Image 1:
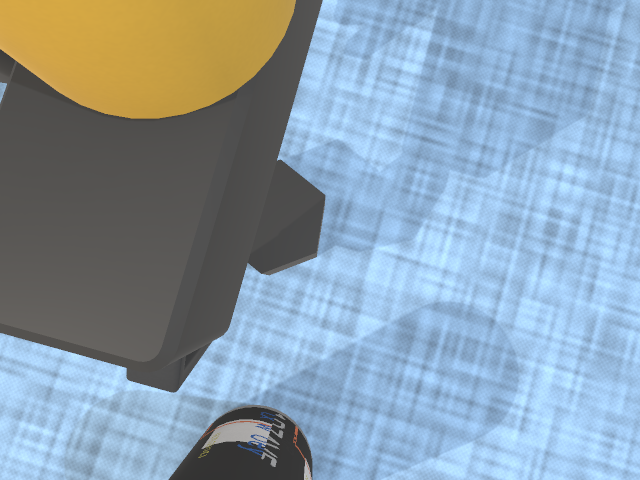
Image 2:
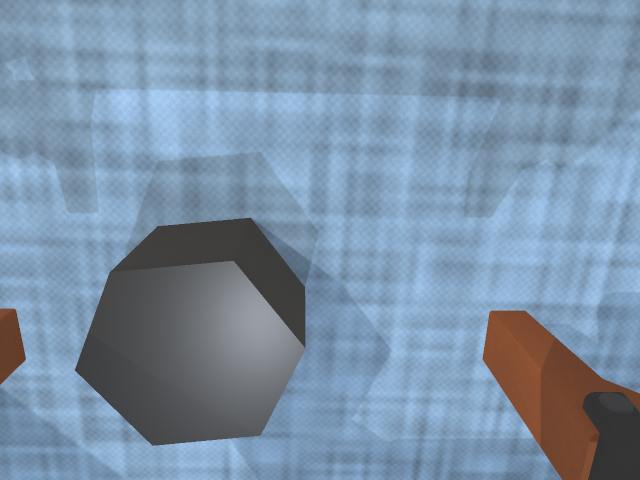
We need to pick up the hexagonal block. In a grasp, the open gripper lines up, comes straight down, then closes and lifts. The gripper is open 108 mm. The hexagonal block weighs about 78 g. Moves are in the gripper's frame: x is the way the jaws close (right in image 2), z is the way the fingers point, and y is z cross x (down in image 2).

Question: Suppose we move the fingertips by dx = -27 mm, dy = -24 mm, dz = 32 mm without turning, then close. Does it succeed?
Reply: No

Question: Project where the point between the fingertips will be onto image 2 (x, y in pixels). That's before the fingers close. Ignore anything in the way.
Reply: [171, 200]

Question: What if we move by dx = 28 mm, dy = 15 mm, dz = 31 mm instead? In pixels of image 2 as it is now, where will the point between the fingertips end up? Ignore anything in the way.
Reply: [358, 327]

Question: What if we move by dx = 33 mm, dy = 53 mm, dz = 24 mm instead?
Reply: [371, 444]

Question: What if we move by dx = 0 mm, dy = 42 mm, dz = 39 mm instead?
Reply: [271, 387]
